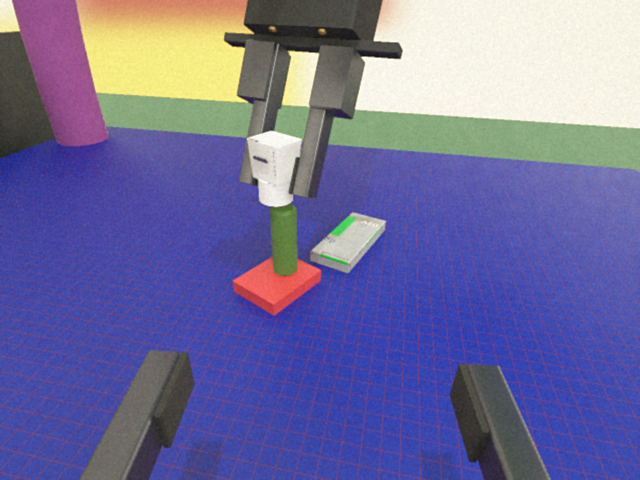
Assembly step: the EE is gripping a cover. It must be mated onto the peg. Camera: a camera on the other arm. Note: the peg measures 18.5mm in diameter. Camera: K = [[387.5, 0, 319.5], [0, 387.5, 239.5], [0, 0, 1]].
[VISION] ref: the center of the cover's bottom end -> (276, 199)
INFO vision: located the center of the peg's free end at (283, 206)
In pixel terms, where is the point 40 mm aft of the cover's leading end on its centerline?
(274, 140)
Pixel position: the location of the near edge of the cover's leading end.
(276, 206)
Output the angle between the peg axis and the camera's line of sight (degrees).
64°
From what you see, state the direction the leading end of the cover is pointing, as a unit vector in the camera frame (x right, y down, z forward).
[-0.03, 0.85, 0.52]
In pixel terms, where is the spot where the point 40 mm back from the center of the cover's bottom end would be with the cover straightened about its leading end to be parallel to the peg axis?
(273, 140)
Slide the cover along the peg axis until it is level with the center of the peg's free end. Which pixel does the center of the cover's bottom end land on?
(276, 207)
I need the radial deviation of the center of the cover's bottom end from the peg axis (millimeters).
4.5 mm
